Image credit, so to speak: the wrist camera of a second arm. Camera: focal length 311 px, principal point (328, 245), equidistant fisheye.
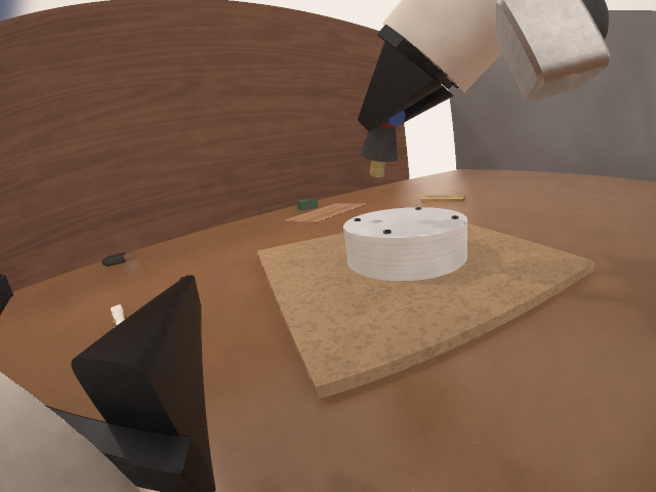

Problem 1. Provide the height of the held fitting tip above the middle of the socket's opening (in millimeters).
29.5
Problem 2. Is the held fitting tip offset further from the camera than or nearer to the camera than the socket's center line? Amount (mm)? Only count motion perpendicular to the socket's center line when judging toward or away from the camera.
Hard to tell from this view: somewhere between 8.0 mm nearer and 5.0 mm further. I'd look again from closer, or from another side.
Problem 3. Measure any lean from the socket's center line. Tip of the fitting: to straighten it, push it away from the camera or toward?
Toward
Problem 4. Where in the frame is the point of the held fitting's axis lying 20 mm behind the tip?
(380, 143)
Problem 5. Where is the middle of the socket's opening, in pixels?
(376, 221)
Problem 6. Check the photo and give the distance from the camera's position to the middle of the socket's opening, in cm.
19.9 cm
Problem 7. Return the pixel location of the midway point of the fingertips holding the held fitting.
(372, 126)
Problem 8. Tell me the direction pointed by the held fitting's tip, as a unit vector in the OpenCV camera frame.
[-0.06, 0.82, 0.57]
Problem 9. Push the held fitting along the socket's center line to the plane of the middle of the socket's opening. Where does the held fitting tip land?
(381, 221)
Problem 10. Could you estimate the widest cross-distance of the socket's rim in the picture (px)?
14
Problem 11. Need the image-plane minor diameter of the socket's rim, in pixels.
3
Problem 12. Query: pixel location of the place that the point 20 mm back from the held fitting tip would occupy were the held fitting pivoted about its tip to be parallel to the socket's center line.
(373, 142)
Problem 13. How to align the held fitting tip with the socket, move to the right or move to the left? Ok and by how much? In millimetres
3.0 mm left
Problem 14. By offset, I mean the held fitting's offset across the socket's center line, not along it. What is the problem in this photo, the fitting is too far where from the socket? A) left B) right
B
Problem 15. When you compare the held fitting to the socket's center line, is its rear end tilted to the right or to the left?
Right
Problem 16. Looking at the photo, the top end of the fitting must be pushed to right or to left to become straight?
left
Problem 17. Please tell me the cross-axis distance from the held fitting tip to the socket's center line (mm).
3.5
